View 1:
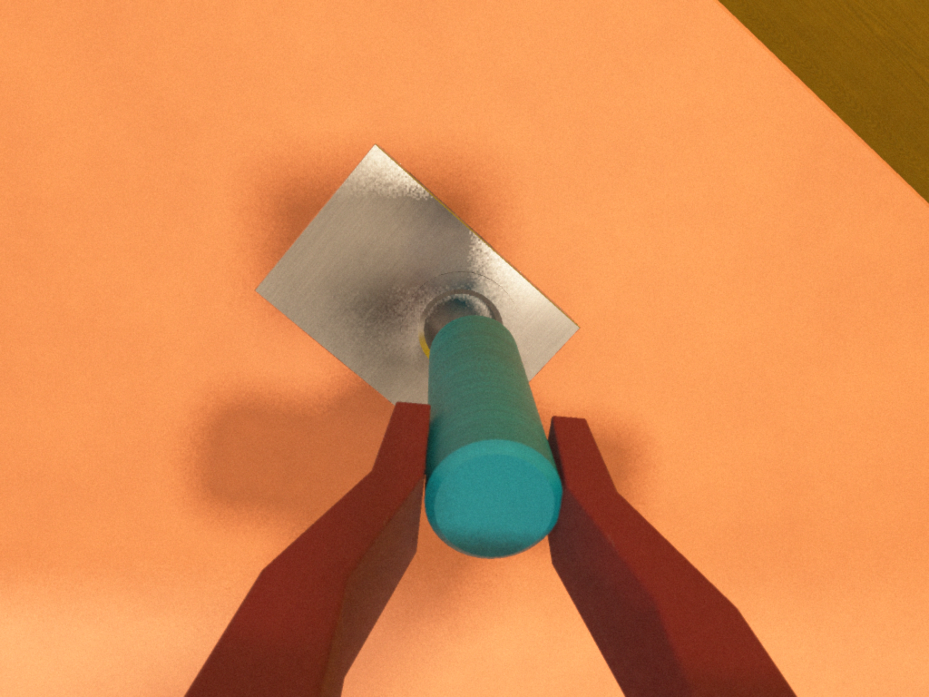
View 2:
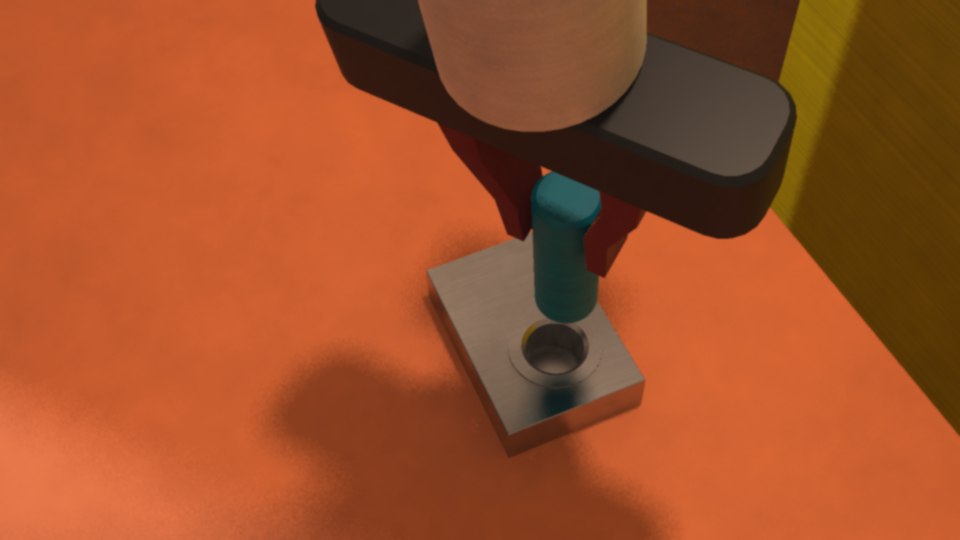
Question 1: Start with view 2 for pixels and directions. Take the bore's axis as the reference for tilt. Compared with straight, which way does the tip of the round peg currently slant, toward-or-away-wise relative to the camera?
Away from the camera
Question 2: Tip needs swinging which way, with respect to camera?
Toward the camera.
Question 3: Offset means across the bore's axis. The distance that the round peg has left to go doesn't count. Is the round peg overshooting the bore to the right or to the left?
right
